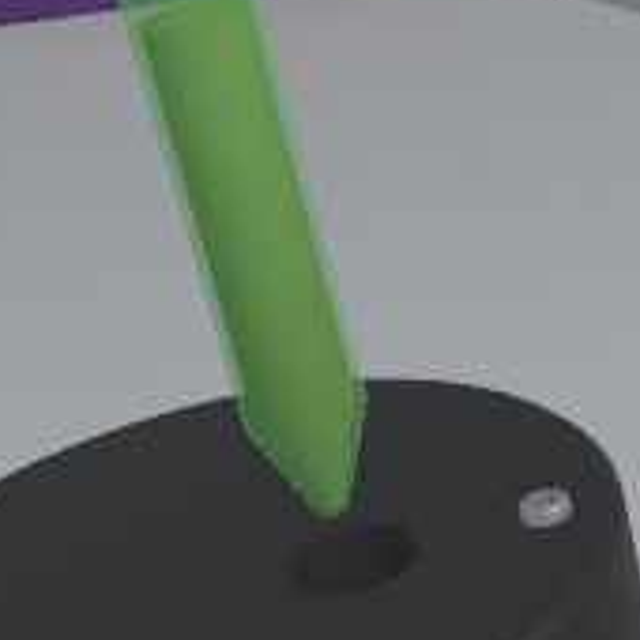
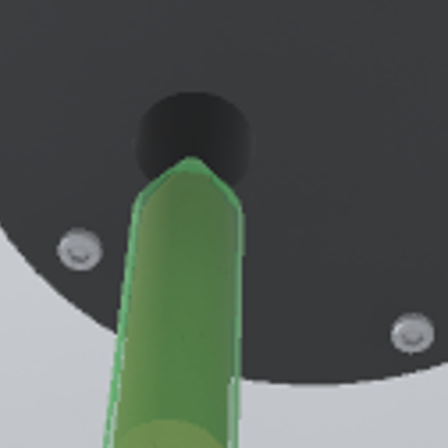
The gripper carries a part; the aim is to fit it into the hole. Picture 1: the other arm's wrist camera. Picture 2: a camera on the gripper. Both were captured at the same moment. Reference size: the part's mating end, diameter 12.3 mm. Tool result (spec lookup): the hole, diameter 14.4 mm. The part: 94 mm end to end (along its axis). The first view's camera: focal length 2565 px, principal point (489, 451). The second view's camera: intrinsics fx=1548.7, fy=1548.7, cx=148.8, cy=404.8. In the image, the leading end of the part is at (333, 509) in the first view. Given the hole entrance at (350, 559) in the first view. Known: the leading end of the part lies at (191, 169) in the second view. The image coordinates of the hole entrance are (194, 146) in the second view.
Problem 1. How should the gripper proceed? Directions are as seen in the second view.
It's lined up and straight, so guide it straight in.
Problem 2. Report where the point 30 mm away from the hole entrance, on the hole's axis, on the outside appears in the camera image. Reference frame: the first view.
(275, 291)
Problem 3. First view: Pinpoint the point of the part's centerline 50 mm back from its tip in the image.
(199, 35)
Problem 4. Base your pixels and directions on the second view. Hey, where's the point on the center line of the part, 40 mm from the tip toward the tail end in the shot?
(175, 381)
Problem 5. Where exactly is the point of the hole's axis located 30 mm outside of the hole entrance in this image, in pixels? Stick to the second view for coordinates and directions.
(183, 290)
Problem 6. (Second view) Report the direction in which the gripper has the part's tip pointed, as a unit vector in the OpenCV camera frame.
[0.06, -0.62, 0.78]
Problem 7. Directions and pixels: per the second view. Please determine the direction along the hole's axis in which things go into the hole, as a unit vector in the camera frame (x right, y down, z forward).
[0.06, -0.63, 0.78]
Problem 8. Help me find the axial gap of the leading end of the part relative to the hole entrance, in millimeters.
6.2 mm
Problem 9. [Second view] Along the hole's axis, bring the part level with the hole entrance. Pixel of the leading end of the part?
(193, 142)
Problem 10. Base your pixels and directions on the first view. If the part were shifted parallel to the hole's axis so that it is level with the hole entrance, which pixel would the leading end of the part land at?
(348, 562)
